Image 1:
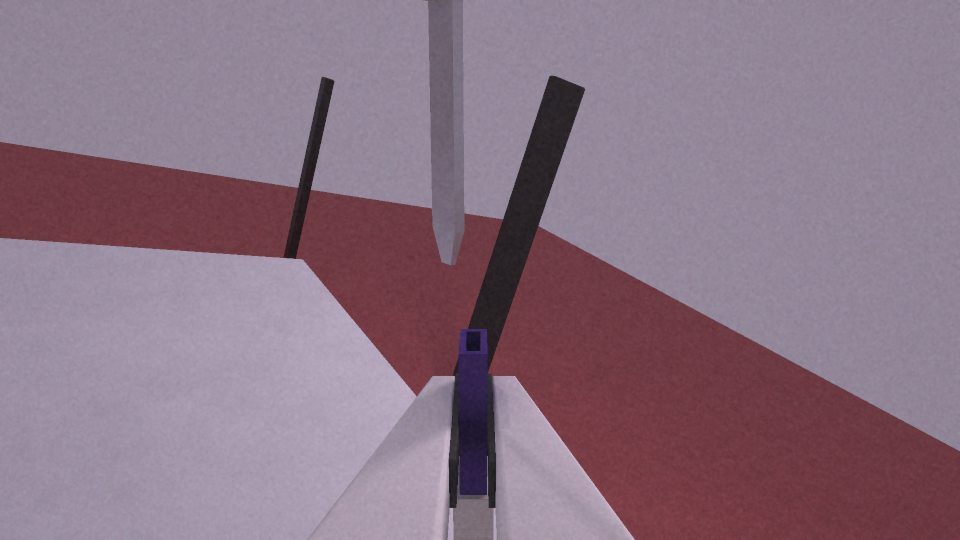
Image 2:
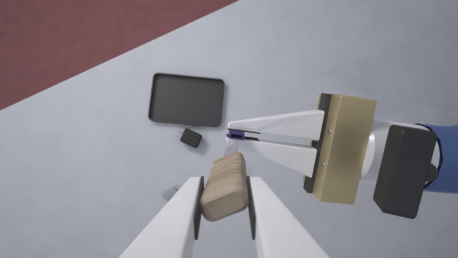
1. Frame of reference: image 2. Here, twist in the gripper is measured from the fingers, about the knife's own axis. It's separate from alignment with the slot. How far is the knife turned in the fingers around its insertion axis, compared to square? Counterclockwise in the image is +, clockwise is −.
24°
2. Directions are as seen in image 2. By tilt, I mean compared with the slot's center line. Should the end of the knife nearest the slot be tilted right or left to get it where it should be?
left
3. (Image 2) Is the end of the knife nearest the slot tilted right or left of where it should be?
right
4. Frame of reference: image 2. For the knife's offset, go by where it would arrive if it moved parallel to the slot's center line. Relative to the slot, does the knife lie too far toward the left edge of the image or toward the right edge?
It lies too far toward the left edge.
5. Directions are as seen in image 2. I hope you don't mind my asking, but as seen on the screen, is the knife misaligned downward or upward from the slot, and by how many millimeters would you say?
Downward, 5.0 mm
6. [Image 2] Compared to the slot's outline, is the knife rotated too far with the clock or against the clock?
against
